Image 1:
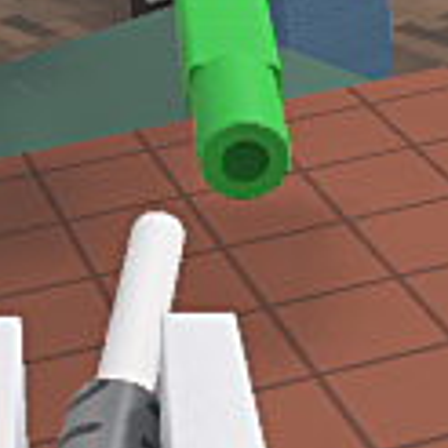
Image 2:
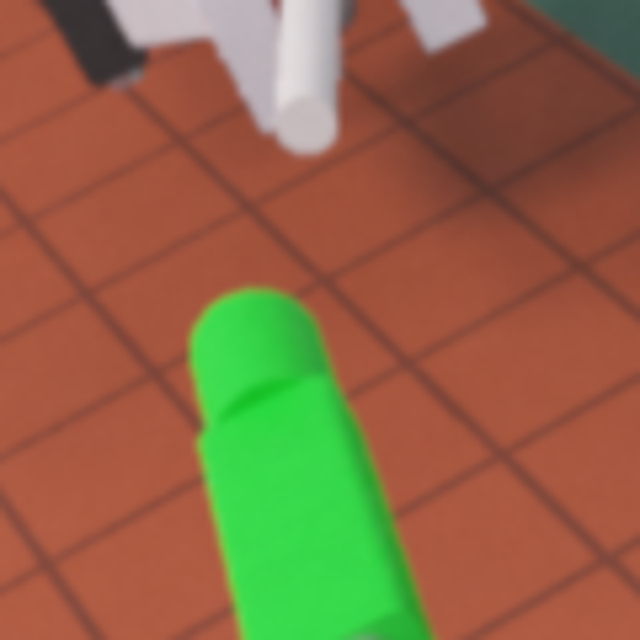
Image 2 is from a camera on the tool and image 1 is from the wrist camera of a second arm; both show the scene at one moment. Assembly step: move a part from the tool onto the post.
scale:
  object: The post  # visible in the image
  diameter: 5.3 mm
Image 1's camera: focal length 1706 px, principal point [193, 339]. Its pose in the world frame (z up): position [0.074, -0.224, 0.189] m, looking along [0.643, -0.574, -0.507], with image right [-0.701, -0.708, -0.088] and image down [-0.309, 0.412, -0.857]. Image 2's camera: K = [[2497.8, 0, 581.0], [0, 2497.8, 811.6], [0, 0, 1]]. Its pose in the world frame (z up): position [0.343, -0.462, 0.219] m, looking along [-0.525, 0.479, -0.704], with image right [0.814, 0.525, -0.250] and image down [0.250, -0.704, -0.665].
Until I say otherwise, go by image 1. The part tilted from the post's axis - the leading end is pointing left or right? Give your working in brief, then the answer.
Leading end at [244, 161]
30 mm back along its center line: [225, 42]
If it were straight, that would be at [264, 40]
The difference has a component of 37.5 px left
At about 7.71 px/mm, that's 37.5 / 7.71 = 4.9 mm
Its back end leans asin(4.9 / 30) = 9° that way, so its leading end points right
=> right

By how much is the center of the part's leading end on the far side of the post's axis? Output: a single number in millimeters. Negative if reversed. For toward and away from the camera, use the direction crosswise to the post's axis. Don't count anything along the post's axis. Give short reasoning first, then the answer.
Image 1: leading end at [244, 161], post at [158, 234]
Image 2: leading end at [256, 349], post at [306, 124]
Let g be the gap along the axis, d the offset away from image 1's camera, and s the offset to the right in image 1
s ≈ 7.8 mm
In image 1 it looks 10.3 mm out along the axis: 0.57 g - 0.82 d + 0.03 s = 10.3
In image 2 it looks 18.2 mm out along the axis: 0.4 g + 0.74 d + 0.54 s = 18.2
Solving: g = 25.2 mm, d = 5.3 mm
=> 5.3

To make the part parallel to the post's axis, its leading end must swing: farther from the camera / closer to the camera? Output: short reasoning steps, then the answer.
Leading end at [244, 161]
30 mm back along its center line: [225, 42]
If it were straight, that would be at [264, 40]
The difference has a component of 7.8 px farther from the camera
At about 6.91 px/mm, that's 7.8 / 6.91 = 1.1 mm
Its back end leans asin(1.1 / 30) = 2° that way, so its leading end points closer to the camera
=> farther

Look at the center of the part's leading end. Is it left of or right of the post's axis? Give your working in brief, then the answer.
Leading end at [244, 161], post at [158, 234]
Gap along the axis ≈ 25.2 mm
Pushed straight on, it lands at [225, 289]
Its miss has a component of 75.7 px right
Scale that way ≈ 9.69 px/mm
Offset = 75.7 / 9.69 = 7.8 mm
=> right
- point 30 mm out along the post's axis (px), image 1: [189, 89]
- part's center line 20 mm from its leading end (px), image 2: [288, 462]
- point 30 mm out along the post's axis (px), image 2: [299, 281]
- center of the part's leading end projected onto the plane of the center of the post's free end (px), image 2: [265, 215]

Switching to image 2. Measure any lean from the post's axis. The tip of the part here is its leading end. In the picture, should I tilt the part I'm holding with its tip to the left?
No

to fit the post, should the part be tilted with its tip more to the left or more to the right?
right
